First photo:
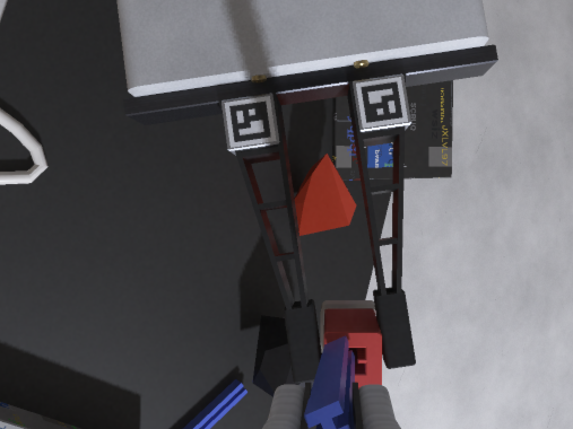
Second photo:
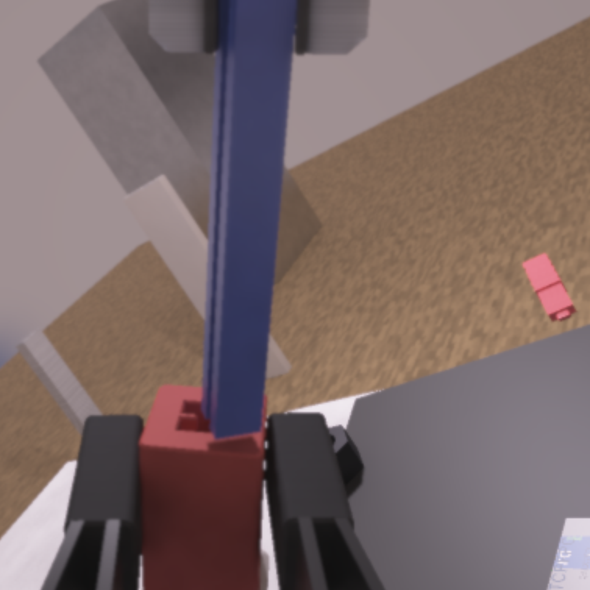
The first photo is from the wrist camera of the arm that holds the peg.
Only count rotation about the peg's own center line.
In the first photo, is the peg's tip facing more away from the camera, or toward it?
Away
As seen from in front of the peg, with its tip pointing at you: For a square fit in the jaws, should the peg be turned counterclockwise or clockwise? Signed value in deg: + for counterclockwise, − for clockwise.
23
